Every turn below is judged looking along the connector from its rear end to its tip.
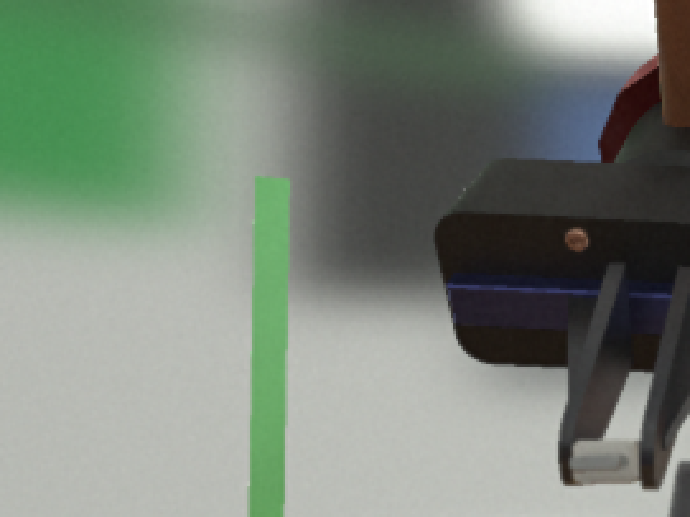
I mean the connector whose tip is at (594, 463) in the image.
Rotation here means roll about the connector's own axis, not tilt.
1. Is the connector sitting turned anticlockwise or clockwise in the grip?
Clockwise
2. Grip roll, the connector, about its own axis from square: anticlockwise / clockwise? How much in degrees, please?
Clockwise, 4°
